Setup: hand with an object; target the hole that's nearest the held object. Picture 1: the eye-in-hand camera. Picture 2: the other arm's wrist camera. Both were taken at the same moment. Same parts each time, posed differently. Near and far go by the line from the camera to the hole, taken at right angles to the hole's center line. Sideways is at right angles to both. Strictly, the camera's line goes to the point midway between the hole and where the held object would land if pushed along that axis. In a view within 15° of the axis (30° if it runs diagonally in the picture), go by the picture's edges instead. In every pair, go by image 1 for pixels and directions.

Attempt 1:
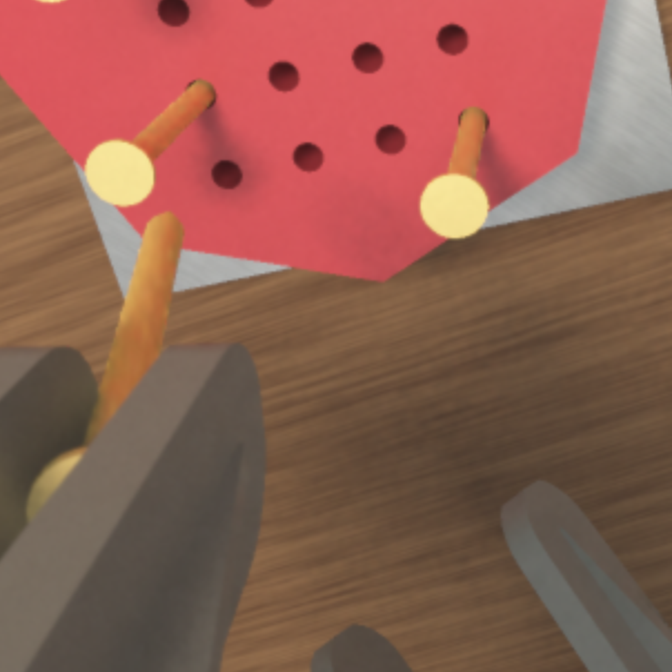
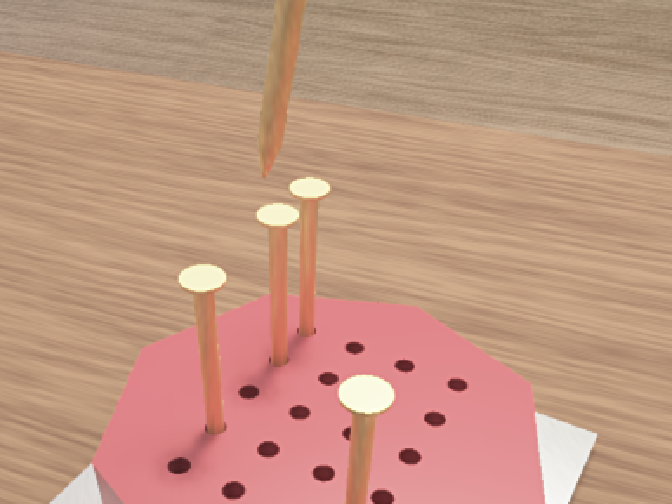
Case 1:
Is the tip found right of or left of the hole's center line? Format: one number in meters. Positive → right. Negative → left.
0.0003
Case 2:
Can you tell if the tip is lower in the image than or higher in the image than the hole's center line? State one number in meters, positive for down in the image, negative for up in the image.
-0.0004
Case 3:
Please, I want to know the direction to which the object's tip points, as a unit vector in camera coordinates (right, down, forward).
[-0.20, -0.32, 0.93]

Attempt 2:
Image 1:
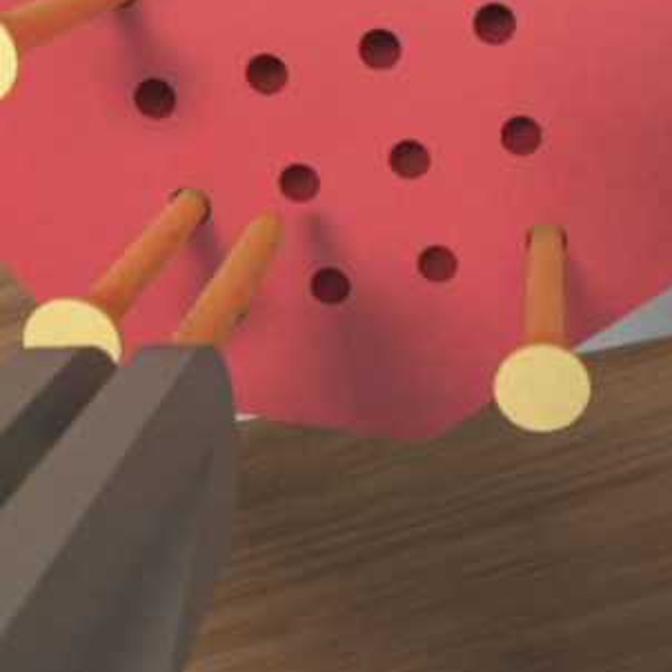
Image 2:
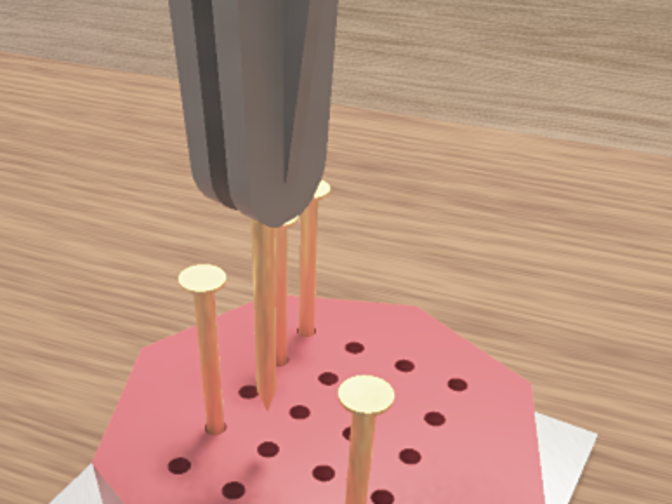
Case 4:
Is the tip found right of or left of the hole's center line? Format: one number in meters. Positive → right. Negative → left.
0.0000
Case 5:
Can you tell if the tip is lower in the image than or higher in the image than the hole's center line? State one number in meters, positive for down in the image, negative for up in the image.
0.0000
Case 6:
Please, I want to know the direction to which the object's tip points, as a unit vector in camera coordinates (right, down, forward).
[0.01, -0.31, 0.95]

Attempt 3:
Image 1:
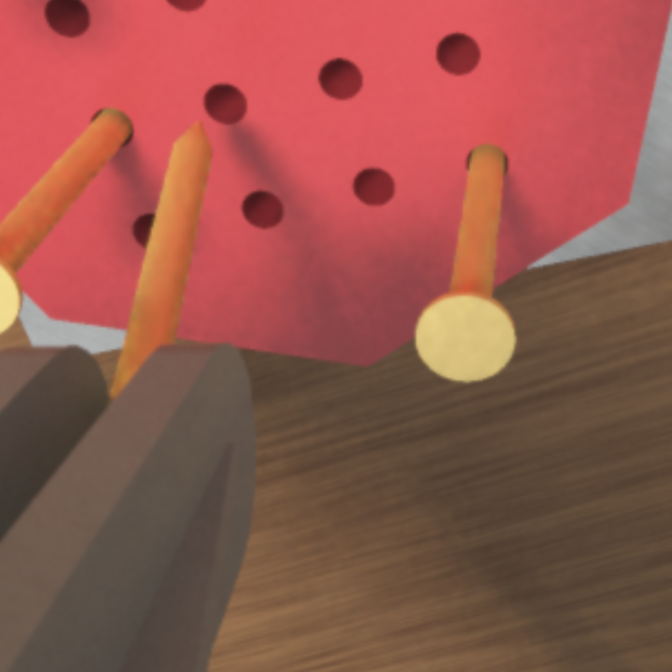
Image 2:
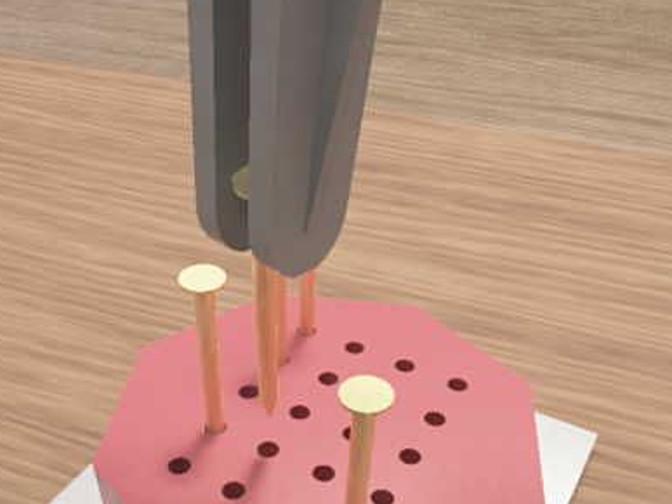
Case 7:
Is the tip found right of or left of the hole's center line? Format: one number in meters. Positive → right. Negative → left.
-0.0006
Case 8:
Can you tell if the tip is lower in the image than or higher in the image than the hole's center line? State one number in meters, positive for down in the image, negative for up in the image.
-0.0013
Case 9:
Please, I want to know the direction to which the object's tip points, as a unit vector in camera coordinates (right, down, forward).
[-0.12, -0.53, 0.84]

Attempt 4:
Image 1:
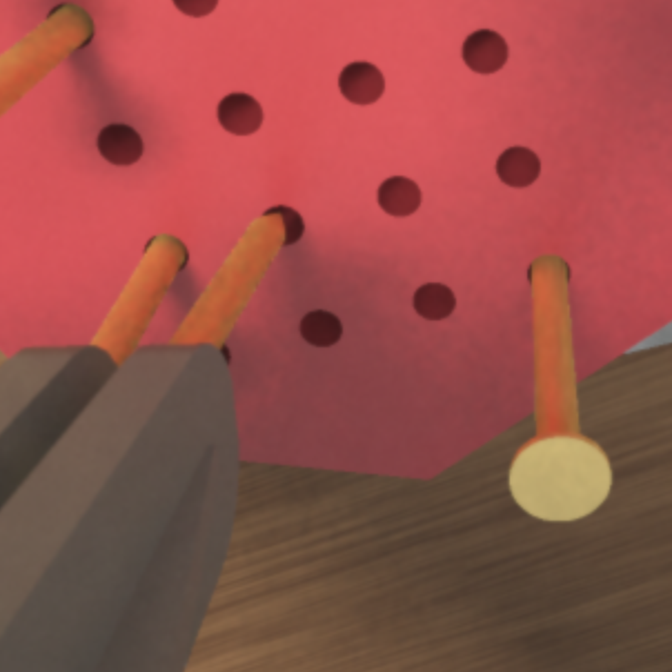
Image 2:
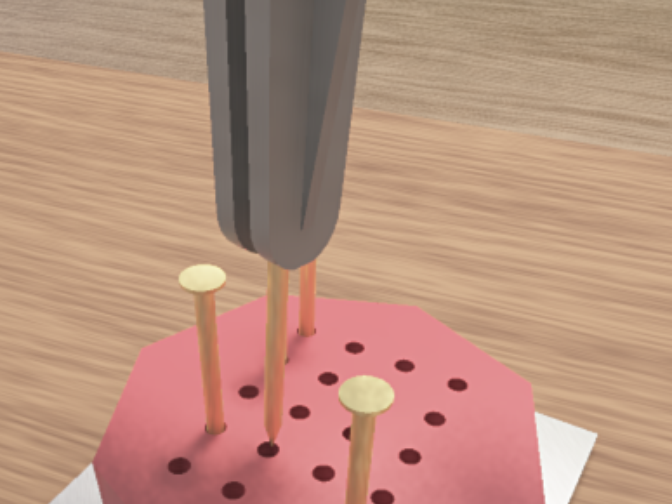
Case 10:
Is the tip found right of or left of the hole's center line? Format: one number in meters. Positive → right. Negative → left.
-0.0009
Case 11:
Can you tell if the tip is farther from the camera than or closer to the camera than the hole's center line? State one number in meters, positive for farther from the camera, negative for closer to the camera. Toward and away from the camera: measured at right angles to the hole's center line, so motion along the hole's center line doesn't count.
-0.0013
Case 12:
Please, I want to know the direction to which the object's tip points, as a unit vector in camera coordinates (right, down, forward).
[0.01, -0.31, 0.95]
